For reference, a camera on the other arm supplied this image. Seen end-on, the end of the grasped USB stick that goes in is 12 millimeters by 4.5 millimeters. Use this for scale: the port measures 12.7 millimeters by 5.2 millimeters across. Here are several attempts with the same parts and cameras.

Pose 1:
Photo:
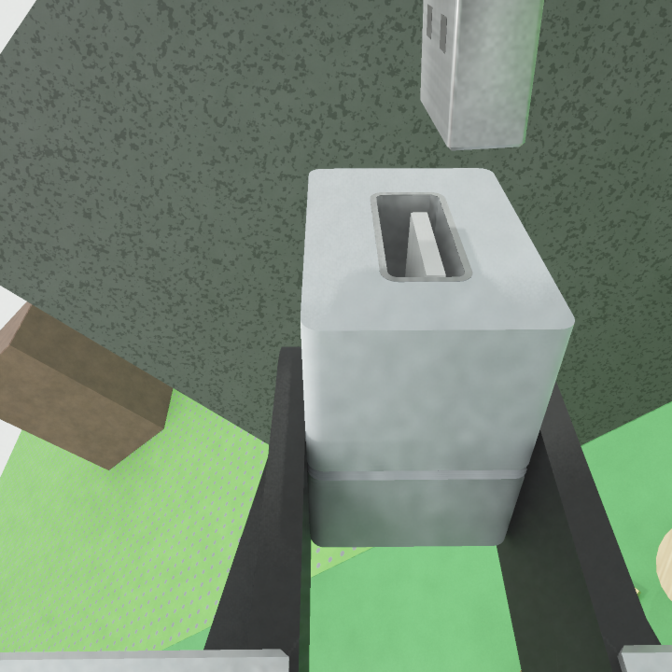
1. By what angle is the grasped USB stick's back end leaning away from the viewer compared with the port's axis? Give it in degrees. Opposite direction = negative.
+3

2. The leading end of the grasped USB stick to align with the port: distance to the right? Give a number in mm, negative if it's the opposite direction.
-2.6

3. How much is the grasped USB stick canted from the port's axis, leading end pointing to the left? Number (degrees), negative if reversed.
-4

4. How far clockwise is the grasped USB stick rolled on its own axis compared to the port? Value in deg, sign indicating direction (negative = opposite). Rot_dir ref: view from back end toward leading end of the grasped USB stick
0
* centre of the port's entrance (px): (415, 231)

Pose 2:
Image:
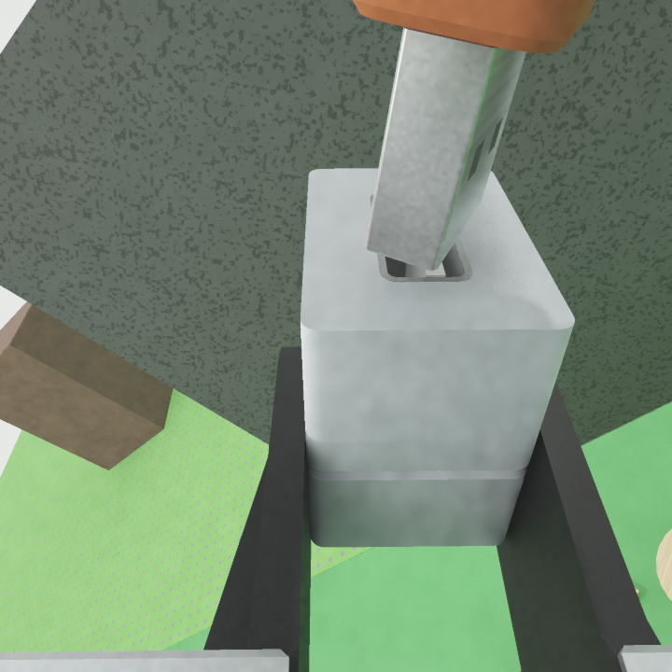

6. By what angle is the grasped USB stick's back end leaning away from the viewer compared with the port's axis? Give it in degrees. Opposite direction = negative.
+2

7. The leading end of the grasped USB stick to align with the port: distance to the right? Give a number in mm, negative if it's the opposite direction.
-0.8

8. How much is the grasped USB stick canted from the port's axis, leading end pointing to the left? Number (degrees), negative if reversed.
+7

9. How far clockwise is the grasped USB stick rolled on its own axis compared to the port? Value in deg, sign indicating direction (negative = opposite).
+25
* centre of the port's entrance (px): (415, 231)
